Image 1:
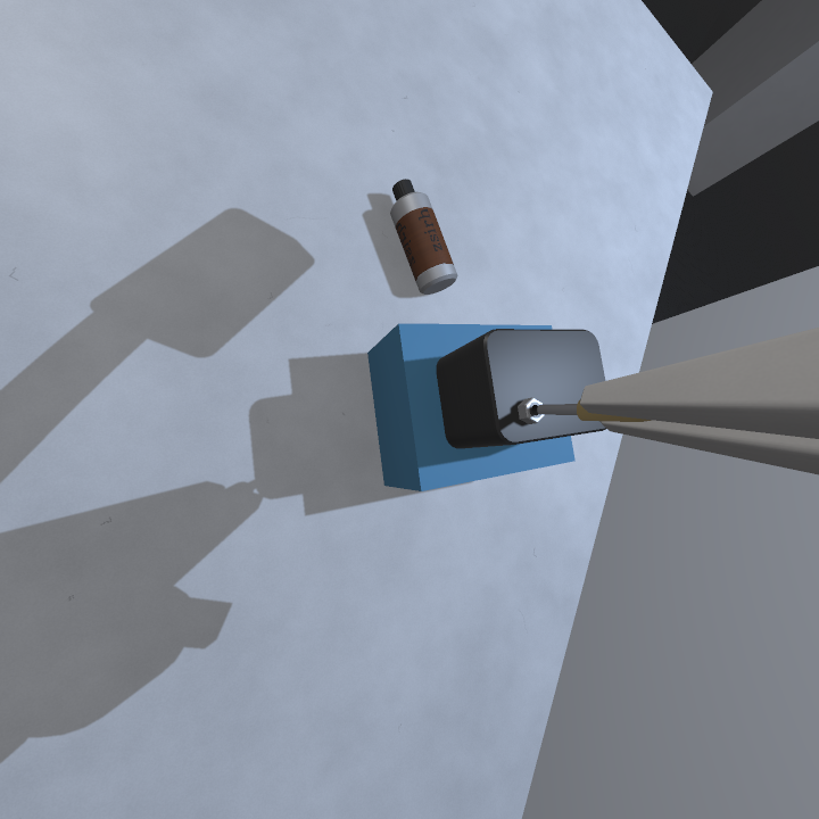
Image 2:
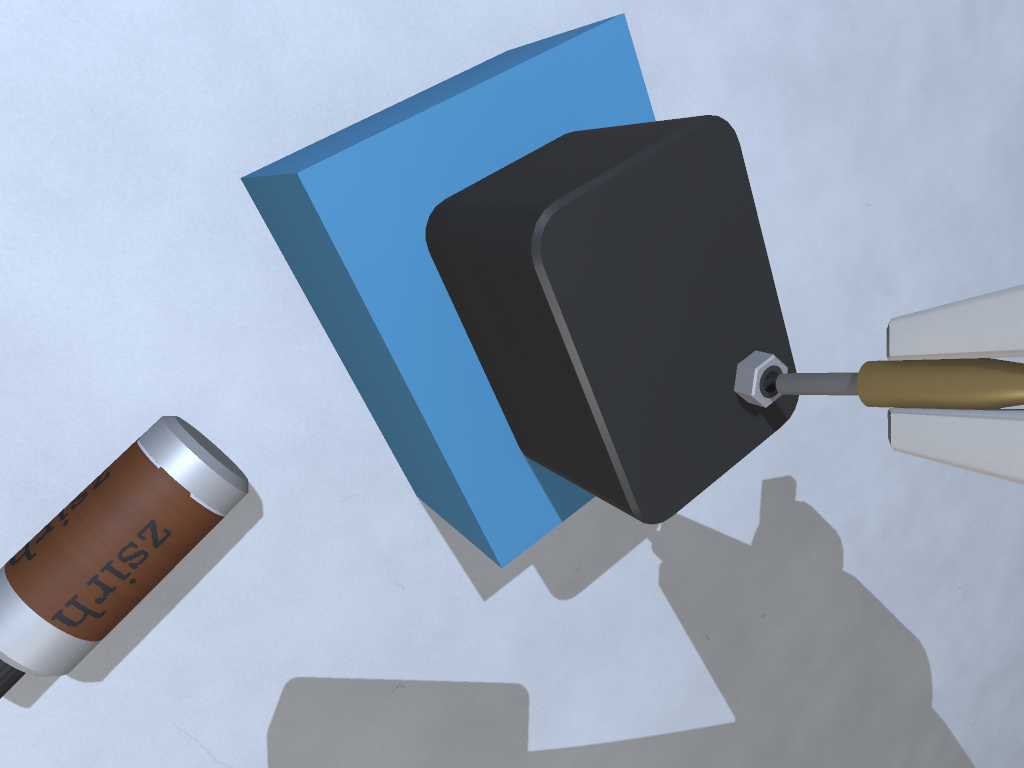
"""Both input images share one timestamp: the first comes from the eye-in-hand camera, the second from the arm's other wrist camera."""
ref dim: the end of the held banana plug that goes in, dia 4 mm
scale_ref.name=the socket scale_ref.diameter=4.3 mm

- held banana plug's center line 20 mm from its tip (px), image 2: (881, 384)
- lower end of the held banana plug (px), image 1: (539, 409)
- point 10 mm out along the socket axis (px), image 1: (554, 406)

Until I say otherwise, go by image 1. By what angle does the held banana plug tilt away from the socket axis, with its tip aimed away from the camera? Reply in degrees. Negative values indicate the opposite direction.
-8

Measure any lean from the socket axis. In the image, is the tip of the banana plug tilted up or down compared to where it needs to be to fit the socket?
up
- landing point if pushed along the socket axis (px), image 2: (771, 381)
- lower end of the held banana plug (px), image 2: (779, 384)
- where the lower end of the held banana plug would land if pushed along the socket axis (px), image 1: (535, 410)
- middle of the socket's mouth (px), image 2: (771, 381)

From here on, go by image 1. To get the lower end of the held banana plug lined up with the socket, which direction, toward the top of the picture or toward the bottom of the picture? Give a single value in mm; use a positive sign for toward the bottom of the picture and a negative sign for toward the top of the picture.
0
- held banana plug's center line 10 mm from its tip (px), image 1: (562, 409)
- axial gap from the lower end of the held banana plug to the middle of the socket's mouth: 2 mm
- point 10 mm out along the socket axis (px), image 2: (815, 393)
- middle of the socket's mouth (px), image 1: (535, 410)
